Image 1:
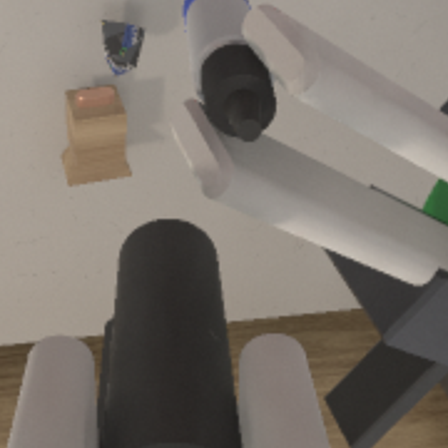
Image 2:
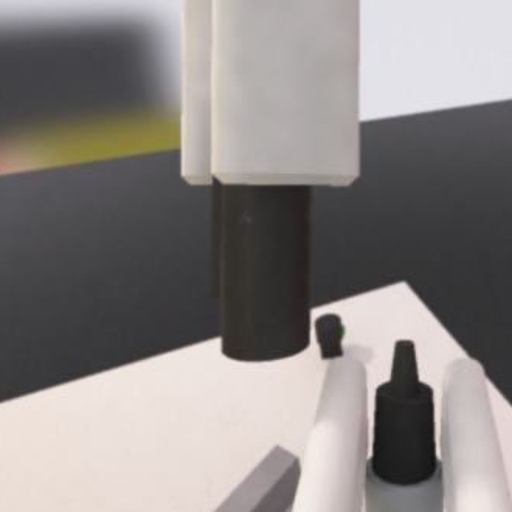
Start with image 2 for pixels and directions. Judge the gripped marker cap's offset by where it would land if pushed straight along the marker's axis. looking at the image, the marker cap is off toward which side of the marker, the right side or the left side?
the left side
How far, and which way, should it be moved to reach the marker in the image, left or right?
23.9 mm right
